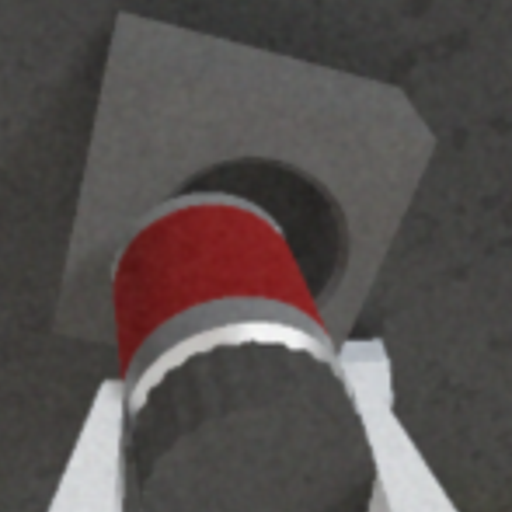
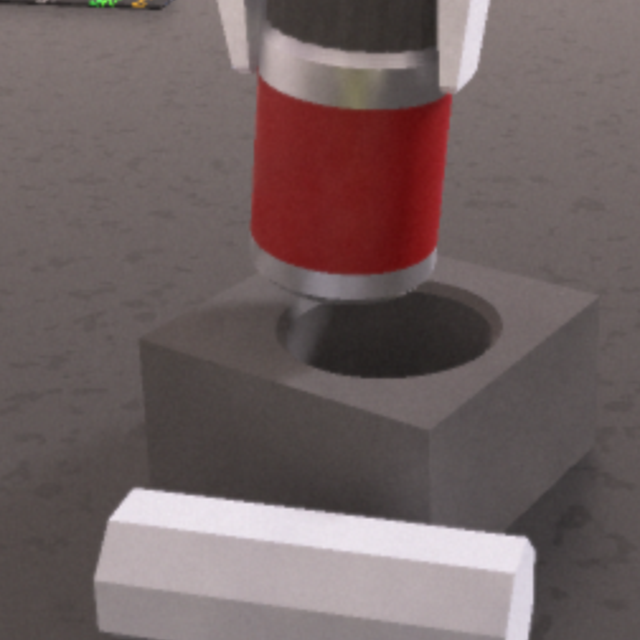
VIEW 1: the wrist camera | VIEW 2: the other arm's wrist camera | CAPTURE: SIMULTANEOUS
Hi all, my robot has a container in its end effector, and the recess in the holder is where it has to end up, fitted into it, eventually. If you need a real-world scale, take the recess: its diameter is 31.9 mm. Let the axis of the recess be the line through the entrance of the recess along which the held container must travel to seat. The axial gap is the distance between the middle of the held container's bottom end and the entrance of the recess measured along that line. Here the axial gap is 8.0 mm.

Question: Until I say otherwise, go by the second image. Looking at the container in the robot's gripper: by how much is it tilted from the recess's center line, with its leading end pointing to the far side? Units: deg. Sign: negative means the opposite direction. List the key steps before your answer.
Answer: If it were straight, the container would be seen about 66° from end-on
It's seen about 63° from end-on
Its rear end leans 66 - 63 = 3° to the near side, so its leading end points to the far side
Answer: 3

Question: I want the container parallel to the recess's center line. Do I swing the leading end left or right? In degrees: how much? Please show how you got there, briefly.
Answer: Leading end at (342, 266)
30 mm back along its center line: (355, 85)
If it were straight, that would be at (336, 81)
The difference has a component of 19.2 px right
At about 6.79 px/mm, that's 19.2 / 6.79 = 2.8 mm
Its rear end leans asin(2.8 / 30) = 5° that way, so its leading end points left
Answer: right, 5°

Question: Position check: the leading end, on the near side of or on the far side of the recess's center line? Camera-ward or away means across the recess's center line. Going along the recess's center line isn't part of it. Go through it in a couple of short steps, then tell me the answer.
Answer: The second image: leading end at (342, 266), recess at (389, 325)
The first image: leading end at (199, 269), recess at (247, 255)
Let g be the gap along the axis, d the offset away from the second image's camera, and s the offset to the right in the second image
s ≈ -7.1 mm
In the second image it looks 9.2 mm out along the axis: 0.9 g + 0.44 d + 0.01 s = 9.2
In the first image it looks 0.9 mm out along the axis: 0.47 g - 0.87 d - 0.16 s = 0.9
Solving: g = 8.0 mm, d = 4.6 mm
Answer: far side
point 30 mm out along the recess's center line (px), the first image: (262, 355)
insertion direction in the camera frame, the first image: [0.00, -0.59, 0.81]
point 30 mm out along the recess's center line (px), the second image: (386, 141)
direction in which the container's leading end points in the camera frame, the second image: [-0.10, 0.91, 0.40]
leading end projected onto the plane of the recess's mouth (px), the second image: (343, 313)
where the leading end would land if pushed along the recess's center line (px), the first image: (198, 246)

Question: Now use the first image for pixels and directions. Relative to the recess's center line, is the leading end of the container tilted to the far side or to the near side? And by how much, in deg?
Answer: near side, 2°
